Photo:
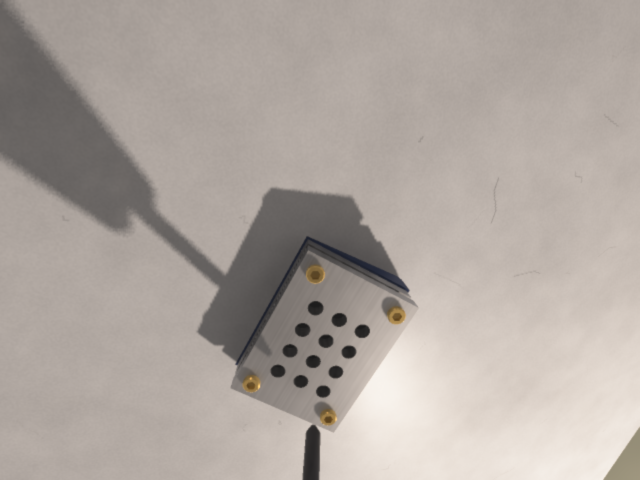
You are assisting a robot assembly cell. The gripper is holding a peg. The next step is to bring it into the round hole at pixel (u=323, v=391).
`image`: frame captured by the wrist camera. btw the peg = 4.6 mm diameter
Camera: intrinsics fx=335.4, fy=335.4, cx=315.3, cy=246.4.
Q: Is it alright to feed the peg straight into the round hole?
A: Not yet. Swing the peg's rear end 3.2° to the right and 2.3° away from the viewer, pivoting on its tip. Shift the peg 3.9 mm to the right and 5.3 mm toward the viewer. Then guide it straight in.
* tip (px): [313, 427]
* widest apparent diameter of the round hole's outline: 15 px
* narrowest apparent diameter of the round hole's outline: 12 px
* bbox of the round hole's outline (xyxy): [315, 385, 330, 397]
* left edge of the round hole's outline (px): [315, 391]
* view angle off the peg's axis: 41.6°
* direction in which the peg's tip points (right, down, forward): [0.03, -0.23, 0.97]

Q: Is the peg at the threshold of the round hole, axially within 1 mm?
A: no
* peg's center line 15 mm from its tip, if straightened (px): [314, 469]
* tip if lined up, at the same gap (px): [324, 412]
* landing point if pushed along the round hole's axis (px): [312, 404]
